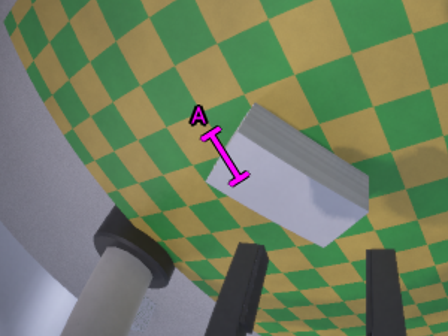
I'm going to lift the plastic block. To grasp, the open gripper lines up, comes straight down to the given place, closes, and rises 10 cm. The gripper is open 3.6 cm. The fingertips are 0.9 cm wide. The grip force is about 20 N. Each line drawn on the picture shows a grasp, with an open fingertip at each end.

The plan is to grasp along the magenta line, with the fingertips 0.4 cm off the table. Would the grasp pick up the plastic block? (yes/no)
no
